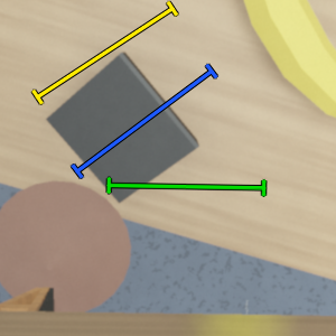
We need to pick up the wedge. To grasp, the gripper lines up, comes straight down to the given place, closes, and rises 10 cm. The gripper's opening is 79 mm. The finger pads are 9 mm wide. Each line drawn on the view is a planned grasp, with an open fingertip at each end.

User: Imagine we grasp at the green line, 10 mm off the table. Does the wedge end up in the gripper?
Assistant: No.
